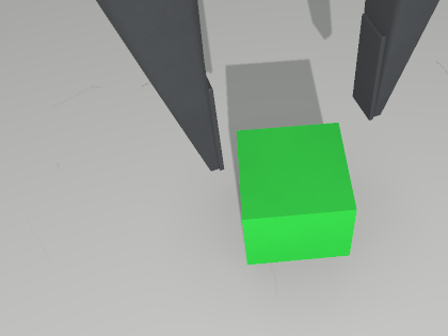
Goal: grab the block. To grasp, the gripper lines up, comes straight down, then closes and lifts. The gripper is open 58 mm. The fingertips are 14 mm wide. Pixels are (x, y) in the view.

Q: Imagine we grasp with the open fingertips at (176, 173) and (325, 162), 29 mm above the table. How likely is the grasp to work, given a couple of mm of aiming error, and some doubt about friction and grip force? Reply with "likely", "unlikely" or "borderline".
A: unlikely
